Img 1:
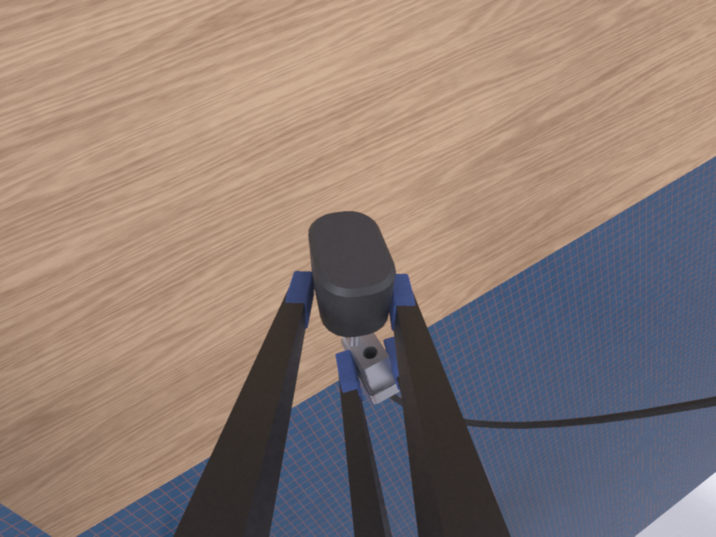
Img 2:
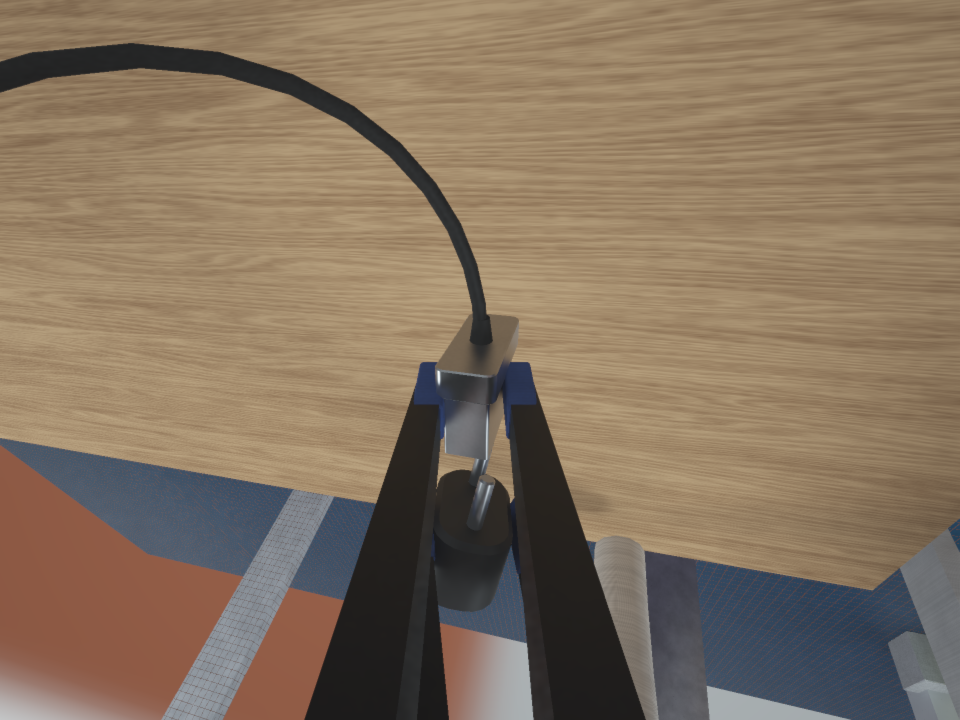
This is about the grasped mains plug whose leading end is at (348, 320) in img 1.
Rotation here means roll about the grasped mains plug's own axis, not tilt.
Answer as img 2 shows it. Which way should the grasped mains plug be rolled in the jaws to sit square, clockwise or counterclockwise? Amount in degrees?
14° counterclockwise

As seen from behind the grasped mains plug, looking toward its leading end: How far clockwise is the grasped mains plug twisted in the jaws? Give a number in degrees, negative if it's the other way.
-14

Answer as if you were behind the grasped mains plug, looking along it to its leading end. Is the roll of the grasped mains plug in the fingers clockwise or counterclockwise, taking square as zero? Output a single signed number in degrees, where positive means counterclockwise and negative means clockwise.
14

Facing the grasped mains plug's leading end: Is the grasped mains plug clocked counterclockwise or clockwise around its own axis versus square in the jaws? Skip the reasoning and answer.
clockwise
